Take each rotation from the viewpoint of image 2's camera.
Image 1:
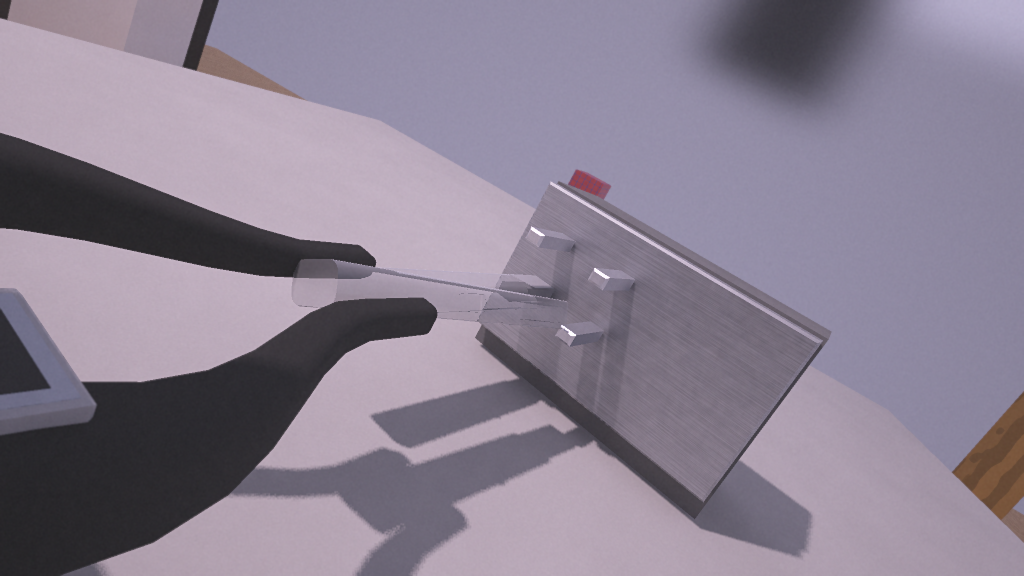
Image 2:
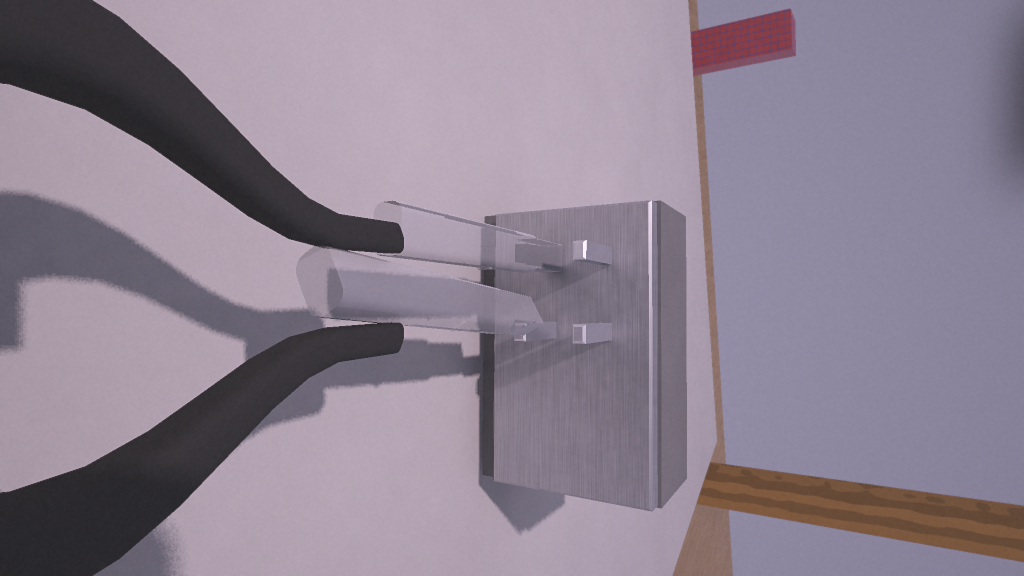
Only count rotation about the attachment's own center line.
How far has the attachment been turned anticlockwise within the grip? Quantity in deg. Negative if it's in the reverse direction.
31

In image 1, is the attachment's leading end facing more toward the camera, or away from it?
away

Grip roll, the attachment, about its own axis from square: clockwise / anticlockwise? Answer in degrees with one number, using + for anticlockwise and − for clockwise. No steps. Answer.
31
